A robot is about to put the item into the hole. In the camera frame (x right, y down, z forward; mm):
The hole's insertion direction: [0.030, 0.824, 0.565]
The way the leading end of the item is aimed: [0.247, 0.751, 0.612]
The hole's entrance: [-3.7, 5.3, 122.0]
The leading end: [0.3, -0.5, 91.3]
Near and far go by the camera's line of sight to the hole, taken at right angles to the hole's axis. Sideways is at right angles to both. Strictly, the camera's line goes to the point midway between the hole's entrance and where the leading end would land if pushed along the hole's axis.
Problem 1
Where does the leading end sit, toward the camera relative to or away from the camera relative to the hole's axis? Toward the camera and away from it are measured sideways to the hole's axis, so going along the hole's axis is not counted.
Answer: toward
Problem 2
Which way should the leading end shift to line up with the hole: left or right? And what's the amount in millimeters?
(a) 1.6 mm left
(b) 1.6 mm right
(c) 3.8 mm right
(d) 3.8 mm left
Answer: d
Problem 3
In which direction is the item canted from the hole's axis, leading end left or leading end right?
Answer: right
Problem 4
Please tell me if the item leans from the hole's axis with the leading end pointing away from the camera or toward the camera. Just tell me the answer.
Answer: away
